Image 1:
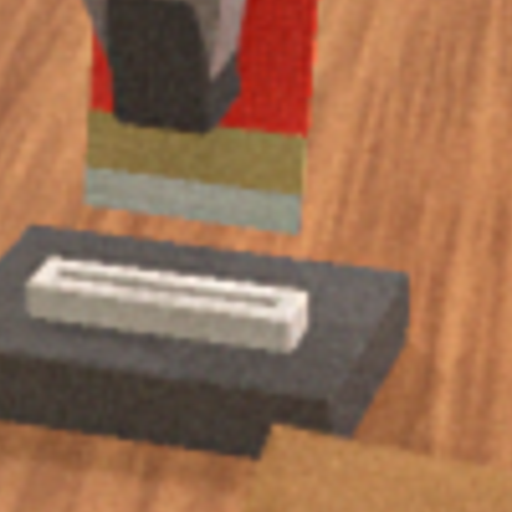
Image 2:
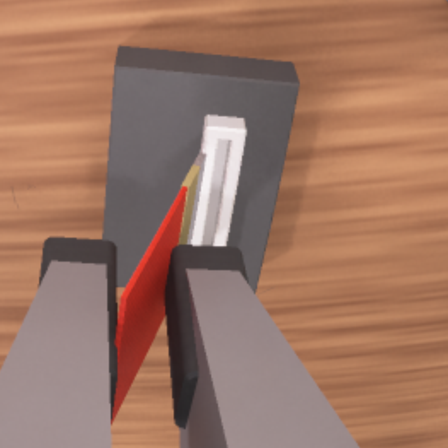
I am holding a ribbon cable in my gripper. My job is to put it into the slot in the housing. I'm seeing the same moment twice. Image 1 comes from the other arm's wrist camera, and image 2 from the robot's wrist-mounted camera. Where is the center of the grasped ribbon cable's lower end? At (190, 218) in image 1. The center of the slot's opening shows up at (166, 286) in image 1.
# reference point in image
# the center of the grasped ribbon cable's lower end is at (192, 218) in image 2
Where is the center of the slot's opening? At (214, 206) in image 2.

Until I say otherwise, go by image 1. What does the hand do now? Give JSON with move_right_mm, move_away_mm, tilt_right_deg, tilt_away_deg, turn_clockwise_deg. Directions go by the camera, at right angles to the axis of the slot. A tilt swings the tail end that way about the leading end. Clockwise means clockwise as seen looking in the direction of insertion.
{"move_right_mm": -2.9, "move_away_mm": -3.1, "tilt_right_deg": -6, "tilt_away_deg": -15, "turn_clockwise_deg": -1}
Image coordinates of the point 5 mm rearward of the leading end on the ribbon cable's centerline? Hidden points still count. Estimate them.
(193, 171)
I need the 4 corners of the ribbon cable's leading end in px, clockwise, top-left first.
(83, 204), (87, 203), (300, 233), (297, 234)
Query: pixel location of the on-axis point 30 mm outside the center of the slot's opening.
(152, 11)
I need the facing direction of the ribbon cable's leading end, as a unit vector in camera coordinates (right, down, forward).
[-0.08, 0.94, 0.33]
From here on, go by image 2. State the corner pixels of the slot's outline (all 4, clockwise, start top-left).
(218, 140), (231, 141), (210, 264), (198, 263)
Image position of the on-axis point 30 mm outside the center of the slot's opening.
(220, 335)
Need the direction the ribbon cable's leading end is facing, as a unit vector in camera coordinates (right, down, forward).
[0.35, -0.38, 0.85]
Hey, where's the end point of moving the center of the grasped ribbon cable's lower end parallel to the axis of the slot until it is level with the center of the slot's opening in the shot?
(192, 195)
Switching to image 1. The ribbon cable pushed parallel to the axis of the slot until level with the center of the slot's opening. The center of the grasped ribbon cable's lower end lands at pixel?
(193, 272)
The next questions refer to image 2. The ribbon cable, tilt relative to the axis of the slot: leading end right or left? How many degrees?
right, 16°
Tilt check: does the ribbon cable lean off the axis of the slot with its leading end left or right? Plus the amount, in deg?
right, 16°
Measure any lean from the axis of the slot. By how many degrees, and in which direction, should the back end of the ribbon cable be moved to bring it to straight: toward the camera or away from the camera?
3°, away from the camera
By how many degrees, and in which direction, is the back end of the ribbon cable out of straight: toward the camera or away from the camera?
3°, toward the camera
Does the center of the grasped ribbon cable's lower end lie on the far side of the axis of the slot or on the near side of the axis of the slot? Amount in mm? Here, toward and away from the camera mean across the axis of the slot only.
near side, 2.2 mm
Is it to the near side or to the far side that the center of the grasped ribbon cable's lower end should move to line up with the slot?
far side
